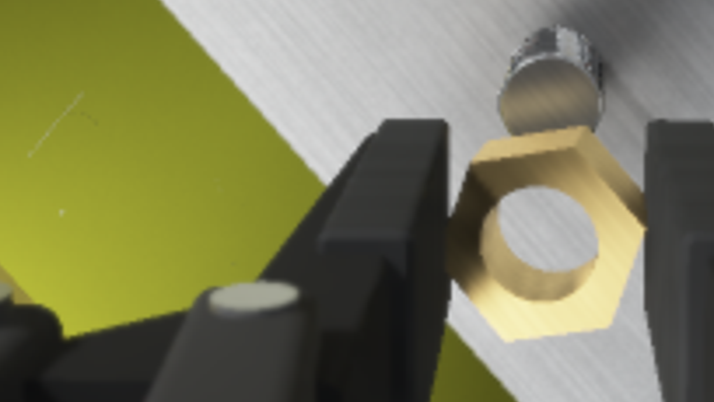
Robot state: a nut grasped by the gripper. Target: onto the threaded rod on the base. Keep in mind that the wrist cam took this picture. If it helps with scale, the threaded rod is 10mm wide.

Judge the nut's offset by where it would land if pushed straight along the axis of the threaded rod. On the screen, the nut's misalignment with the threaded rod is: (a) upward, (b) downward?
(b) downward

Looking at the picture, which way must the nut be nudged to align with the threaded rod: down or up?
Up

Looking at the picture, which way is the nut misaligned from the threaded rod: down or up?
Down

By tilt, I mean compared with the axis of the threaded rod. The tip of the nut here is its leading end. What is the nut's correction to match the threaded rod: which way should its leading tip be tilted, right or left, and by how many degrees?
Left, 7 degrees
